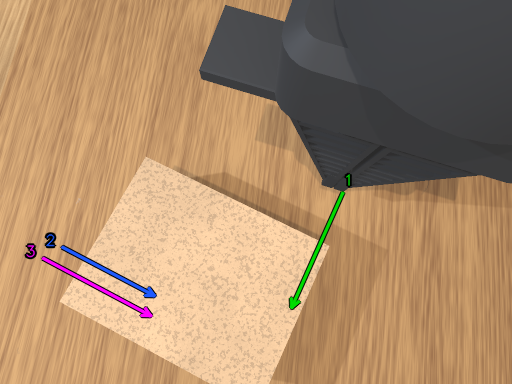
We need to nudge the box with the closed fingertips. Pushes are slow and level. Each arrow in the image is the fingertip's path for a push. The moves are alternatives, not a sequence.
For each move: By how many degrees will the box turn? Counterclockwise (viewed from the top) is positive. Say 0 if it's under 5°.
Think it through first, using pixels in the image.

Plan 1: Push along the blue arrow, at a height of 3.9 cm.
Center of mass: (204, 273)
Path: (62, 247) to (154, 295)
Looking along the push, its line passes 2.1 cm right of the center of mass.
Pushing on the right turns it counterclockwise.
Answer: 17

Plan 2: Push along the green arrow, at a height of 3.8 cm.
Center of mass: (204, 273)
Path: (342, 192) to (291, 307)
Looking along the push, its line passes 5.0 cm left of the center of mass.
Pushing on the left turns it clockwise.
Answer: -28
